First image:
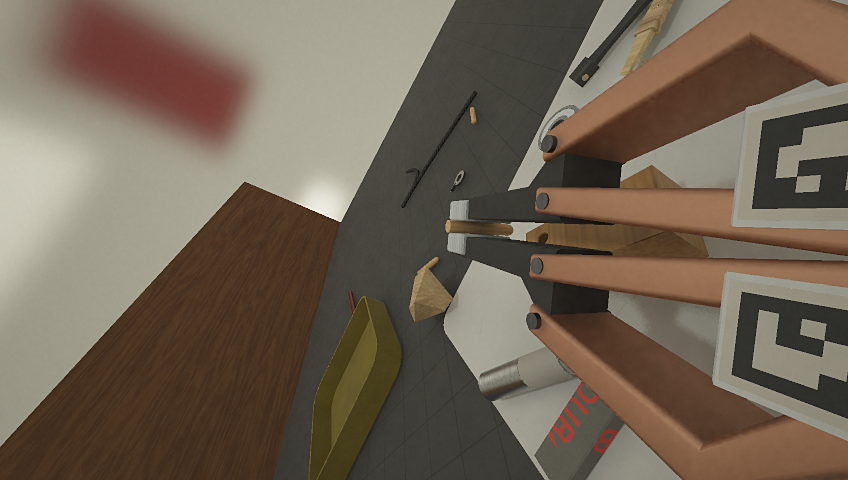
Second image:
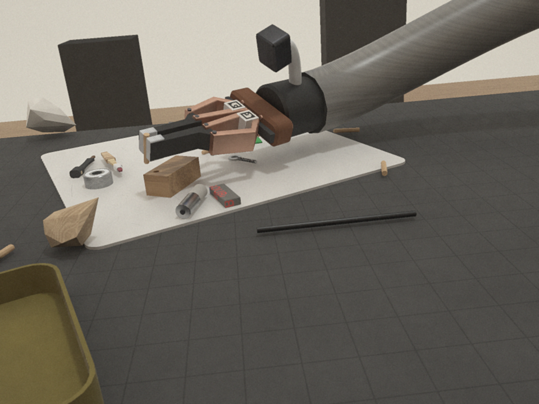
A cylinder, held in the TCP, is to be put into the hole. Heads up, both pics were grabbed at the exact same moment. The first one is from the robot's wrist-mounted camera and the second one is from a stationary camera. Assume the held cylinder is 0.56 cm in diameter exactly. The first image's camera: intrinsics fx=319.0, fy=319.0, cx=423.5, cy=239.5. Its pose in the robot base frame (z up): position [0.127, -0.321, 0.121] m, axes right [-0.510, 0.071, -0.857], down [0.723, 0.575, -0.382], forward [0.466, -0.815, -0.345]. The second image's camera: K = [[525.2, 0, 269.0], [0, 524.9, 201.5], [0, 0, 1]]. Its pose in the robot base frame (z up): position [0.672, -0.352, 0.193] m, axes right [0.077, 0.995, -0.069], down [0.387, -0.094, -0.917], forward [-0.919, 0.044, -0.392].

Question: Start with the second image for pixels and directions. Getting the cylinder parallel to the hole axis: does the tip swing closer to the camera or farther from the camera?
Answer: Closer

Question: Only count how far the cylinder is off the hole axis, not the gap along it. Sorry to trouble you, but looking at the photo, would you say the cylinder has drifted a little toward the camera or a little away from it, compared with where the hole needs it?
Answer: toward
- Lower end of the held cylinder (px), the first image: [512, 230]
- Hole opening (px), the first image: [542, 238]
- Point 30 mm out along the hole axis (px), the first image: [492, 212]
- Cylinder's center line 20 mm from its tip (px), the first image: [475, 228]
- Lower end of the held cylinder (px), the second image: [146, 163]
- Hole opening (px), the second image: [156, 171]
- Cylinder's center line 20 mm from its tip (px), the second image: [146, 146]
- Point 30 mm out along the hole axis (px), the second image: [151, 142]
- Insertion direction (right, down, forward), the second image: [0.07, 0.92, 0.39]
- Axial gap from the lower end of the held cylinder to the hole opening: 10.9 mm
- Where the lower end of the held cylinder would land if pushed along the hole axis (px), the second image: [148, 174]
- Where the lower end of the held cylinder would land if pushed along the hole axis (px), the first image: [529, 239]
